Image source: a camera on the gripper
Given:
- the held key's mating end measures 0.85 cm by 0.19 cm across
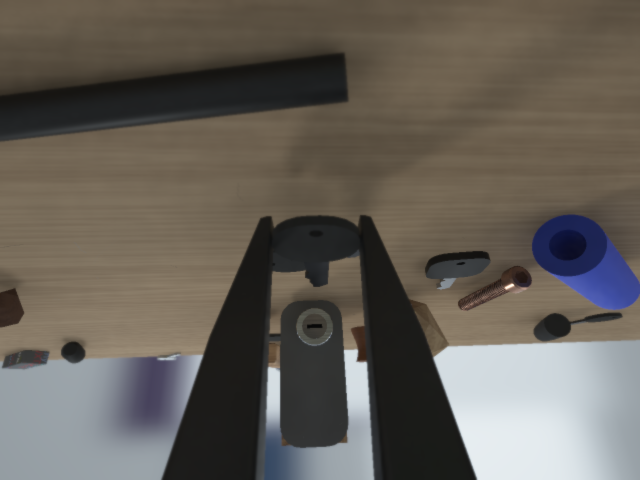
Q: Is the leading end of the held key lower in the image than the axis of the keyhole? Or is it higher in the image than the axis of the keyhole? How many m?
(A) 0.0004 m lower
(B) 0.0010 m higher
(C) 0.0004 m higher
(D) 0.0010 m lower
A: B

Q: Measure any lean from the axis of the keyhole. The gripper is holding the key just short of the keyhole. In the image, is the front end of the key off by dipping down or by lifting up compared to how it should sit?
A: down
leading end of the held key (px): (316, 284)
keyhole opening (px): (314, 326)
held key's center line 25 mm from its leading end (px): (316, 259)
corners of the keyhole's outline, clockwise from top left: (306, 324), (322, 323), (322, 327), (307, 328)
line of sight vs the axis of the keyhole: 11°
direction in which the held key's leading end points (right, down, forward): [-0.01, 0.45, 0.89]
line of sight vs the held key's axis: 19°
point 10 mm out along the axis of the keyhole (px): (314, 322)
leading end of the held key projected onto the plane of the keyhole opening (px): (315, 324)
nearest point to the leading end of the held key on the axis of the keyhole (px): (316, 287)
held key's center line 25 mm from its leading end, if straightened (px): (317, 261)
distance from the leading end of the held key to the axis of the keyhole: 0.0011 m
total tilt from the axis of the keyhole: 2°
